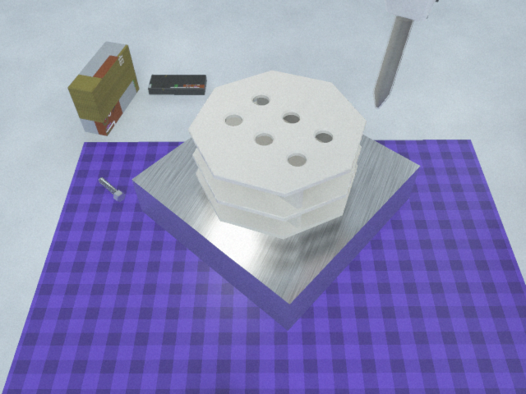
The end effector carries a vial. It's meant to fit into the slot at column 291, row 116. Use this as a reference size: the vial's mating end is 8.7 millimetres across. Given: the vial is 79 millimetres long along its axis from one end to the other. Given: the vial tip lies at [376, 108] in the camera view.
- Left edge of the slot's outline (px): [282, 115]
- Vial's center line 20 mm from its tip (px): [388, 69]
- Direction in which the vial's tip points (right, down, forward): [-0.14, 0.80, 0.58]
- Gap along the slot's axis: 16.5 mm
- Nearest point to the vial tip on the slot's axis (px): [292, 92]
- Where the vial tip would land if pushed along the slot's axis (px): [371, 132]

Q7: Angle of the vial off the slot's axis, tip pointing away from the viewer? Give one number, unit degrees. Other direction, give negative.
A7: -16.0

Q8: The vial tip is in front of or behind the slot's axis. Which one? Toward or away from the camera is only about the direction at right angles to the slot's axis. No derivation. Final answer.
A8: In front

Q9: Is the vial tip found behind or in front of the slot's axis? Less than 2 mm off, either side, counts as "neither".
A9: In front
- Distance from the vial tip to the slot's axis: 43.2 mm
